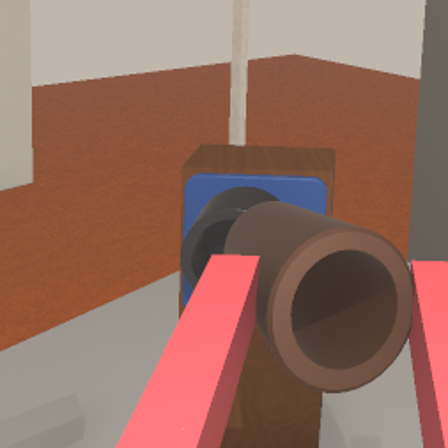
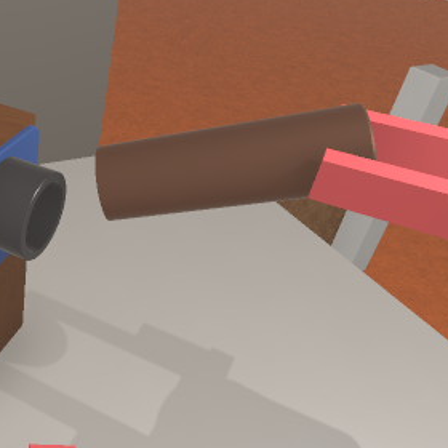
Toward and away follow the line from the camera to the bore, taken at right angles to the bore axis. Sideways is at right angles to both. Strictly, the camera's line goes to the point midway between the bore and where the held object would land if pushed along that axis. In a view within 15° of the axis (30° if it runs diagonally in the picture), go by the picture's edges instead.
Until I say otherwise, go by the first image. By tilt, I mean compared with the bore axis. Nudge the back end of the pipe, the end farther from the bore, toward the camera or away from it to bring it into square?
Away from it

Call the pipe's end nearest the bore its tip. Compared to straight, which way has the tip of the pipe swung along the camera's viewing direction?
Away from the camera

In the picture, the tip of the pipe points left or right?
left

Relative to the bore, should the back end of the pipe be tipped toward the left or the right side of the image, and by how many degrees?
Toward the left side, 10 degrees

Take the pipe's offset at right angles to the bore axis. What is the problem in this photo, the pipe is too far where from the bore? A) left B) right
B

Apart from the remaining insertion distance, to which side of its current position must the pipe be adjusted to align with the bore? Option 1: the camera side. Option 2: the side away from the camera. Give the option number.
2
